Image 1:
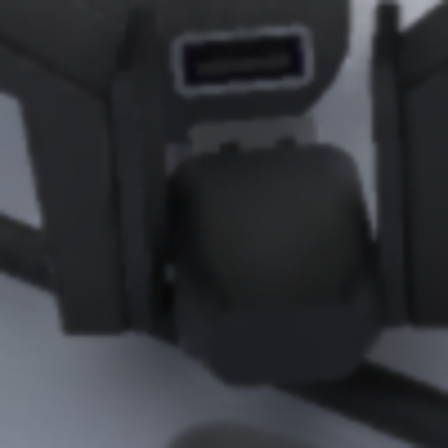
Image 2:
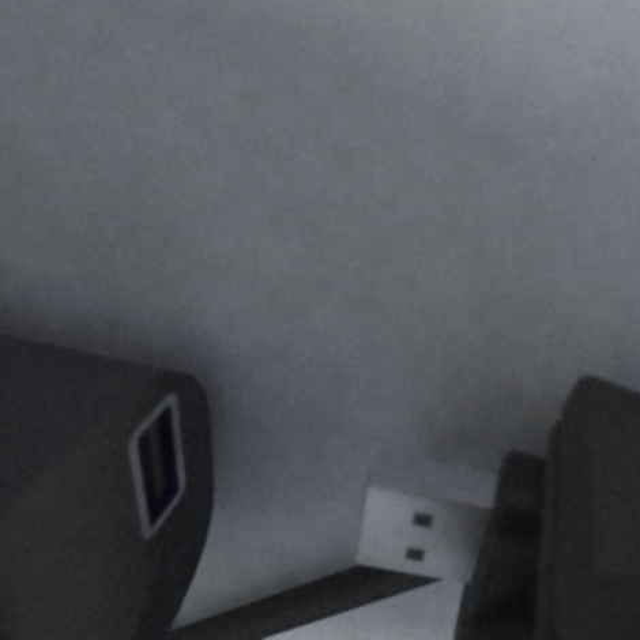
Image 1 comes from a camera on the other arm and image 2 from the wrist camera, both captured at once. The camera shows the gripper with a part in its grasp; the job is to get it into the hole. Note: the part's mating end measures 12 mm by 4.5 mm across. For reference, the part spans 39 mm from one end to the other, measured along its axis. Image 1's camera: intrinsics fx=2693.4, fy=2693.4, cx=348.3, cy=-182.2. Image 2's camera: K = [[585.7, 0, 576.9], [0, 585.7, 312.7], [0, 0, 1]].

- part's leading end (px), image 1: [254, 140]
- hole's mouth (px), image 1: [243, 60]
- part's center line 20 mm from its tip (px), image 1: [270, 236]
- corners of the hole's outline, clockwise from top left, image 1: [180, 43], [302, 33], [304, 77], [183, 87]
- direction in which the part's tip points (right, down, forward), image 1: [-0.10, -0.31, 0.95]
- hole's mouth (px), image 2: [159, 467]
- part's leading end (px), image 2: [366, 507]
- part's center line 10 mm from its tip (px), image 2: [466, 526]
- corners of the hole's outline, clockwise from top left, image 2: [170, 401], [179, 491], [149, 531], [135, 438]
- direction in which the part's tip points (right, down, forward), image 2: [-0.96, -0.24, -0.14]
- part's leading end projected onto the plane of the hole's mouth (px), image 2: [159, 468]
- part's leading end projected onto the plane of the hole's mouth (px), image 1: [241, 60]

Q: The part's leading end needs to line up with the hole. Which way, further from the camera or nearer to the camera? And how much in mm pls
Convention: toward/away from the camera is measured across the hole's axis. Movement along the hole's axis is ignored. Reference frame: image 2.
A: nearer, 0.1 mm

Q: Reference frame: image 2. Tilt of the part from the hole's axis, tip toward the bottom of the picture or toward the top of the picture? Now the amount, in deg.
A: 0°
